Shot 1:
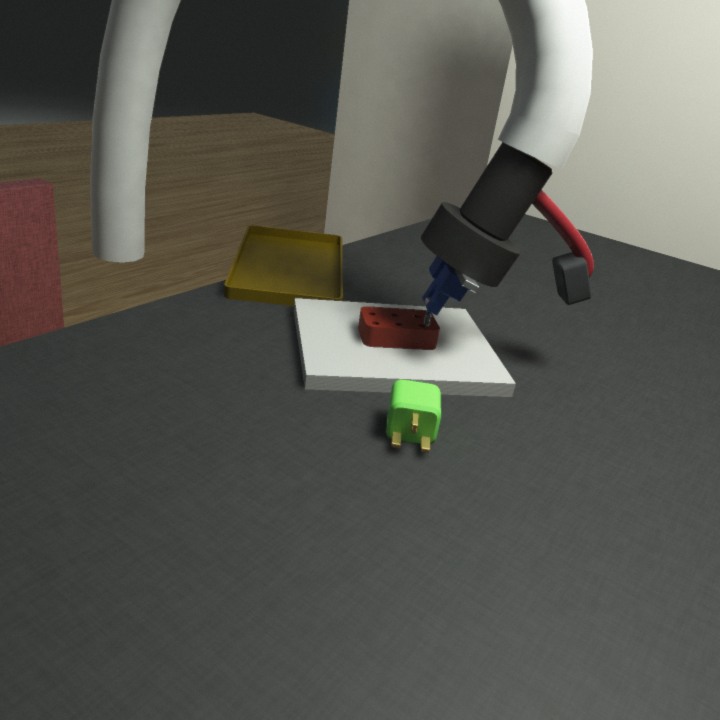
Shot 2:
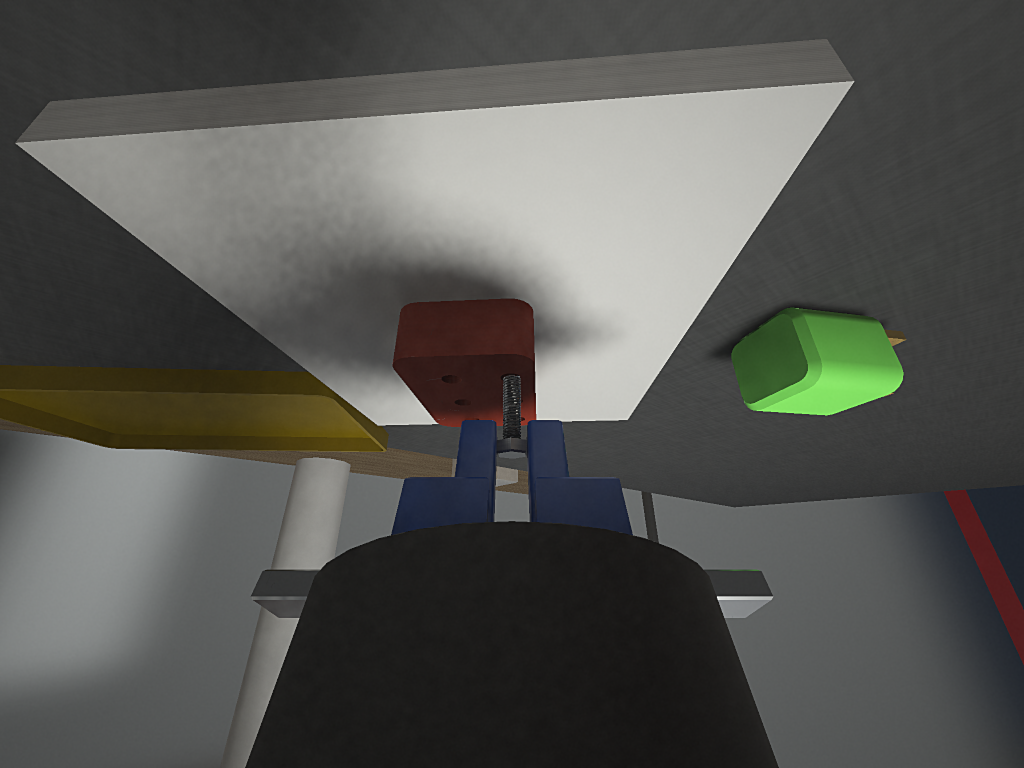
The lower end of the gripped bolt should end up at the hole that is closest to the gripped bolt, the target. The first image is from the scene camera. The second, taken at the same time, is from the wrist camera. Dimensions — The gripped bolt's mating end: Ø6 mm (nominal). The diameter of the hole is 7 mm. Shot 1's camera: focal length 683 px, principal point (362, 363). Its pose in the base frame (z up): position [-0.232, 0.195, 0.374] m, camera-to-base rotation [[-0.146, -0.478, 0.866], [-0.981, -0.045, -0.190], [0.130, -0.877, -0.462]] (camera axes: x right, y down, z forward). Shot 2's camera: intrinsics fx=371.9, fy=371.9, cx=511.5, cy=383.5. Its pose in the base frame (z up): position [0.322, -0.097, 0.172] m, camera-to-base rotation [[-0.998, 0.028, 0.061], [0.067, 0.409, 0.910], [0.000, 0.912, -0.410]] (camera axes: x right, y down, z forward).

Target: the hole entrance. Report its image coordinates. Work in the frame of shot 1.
(422, 325)
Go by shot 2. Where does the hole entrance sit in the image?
(510, 377)
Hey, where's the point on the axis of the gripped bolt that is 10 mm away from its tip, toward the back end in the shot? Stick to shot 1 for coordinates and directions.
(428, 314)
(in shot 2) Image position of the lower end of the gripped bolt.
(511, 378)
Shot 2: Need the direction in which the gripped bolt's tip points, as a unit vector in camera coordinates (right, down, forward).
[0.00, -0.91, 0.41]
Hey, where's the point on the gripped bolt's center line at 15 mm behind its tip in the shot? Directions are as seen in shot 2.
(511, 420)
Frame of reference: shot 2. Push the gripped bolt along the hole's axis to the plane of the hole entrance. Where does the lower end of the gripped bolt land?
(511, 372)
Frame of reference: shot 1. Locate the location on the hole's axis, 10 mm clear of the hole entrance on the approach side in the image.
(423, 316)
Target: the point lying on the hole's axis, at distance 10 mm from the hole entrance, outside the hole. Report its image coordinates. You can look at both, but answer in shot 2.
(510, 404)
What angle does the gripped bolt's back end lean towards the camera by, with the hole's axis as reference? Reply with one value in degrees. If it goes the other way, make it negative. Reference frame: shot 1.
0
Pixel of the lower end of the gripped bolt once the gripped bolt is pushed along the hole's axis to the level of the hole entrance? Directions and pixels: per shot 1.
(426, 326)
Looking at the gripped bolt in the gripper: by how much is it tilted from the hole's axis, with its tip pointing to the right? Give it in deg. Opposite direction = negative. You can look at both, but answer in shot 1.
0
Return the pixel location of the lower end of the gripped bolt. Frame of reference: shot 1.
(426, 324)
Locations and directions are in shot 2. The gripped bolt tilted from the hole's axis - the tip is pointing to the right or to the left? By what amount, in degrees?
0°
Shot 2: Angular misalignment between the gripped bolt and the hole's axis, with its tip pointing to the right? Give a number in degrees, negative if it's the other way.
0
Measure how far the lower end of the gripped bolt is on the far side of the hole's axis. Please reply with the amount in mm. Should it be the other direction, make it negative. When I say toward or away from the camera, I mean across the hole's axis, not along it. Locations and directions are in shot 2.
-4
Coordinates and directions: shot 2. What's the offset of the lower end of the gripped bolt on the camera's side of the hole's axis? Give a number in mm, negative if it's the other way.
4
